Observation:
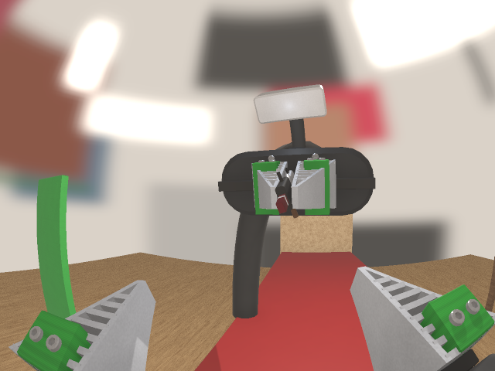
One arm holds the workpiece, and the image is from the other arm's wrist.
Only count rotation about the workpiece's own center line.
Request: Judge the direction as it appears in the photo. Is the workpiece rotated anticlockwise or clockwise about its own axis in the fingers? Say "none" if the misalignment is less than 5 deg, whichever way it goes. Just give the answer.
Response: anticlockwise
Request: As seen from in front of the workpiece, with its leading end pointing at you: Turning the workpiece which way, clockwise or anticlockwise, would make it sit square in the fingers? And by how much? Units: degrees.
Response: 18 deg clockwise
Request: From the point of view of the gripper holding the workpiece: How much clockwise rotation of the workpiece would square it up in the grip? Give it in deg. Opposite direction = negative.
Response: -18
